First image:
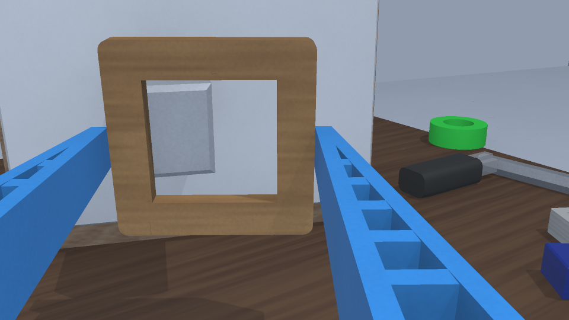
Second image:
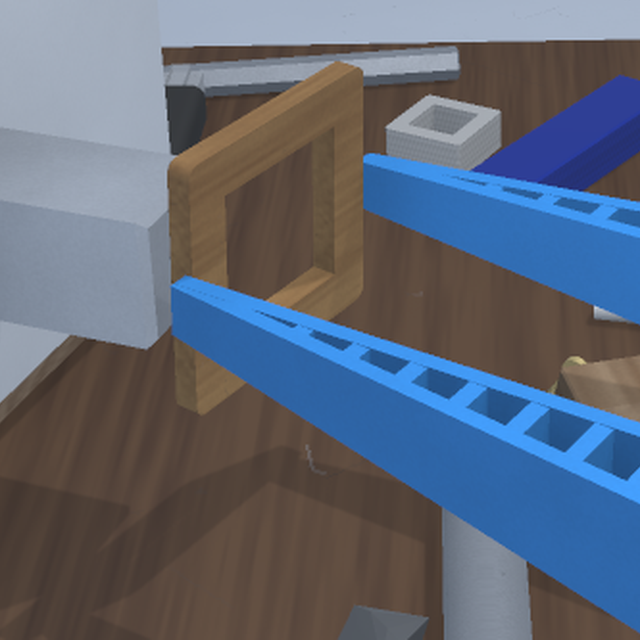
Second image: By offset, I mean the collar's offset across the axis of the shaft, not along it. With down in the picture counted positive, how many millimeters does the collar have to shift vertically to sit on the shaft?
7.0 mm

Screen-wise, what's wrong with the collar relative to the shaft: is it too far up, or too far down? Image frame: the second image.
It's too far up on the screen.

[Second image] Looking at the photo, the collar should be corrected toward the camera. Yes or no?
Yes

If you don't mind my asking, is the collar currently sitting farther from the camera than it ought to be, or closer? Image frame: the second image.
farther

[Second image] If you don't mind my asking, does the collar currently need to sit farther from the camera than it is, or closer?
closer

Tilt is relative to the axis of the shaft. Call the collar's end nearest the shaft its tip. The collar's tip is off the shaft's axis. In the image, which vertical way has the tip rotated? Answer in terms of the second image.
Up

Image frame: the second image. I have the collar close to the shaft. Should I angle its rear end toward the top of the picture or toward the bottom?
Top

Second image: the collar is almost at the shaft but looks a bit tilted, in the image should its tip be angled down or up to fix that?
its tip should be angled down.

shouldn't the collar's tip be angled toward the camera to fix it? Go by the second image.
yes
